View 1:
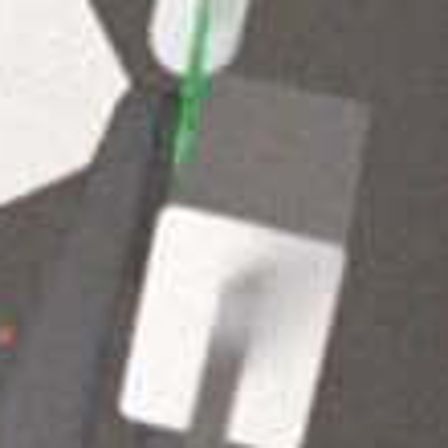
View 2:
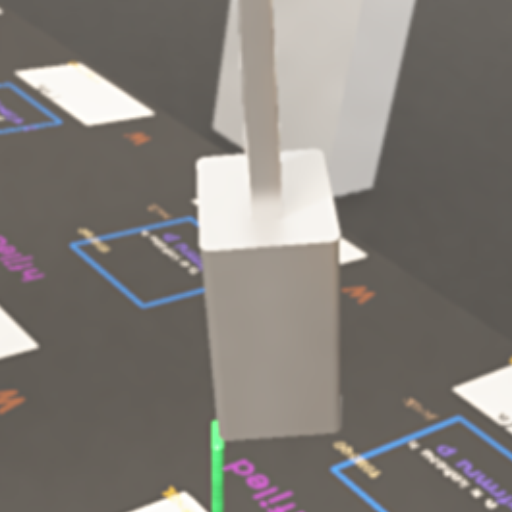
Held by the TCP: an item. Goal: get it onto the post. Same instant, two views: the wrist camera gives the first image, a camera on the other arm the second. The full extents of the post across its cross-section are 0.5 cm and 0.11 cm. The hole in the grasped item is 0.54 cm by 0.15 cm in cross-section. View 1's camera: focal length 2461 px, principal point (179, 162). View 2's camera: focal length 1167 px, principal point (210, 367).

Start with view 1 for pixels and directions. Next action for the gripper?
Swing the item's back end 6 deg right and 7 deg toward the camera, pivoting on its leading end. Move the item 6.1 mm left and 1.7 mm away from the camera. Then guide it straight on.
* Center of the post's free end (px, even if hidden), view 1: (183, 182)
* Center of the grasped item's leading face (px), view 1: (267, 181)
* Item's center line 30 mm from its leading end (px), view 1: (216, 395)
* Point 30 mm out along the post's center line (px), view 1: (167, 339)
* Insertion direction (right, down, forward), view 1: [0.03, -0.32, 0.95]
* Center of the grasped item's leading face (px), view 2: (274, 386)
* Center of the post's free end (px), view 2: (217, 432)
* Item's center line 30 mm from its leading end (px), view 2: (260, 118)
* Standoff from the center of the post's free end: 3.8 mm
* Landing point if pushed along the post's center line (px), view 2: (273, 417)
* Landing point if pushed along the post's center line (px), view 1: (267, 164)
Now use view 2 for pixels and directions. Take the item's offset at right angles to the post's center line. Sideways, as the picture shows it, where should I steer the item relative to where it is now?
Further left
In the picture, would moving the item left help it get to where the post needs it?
Yes
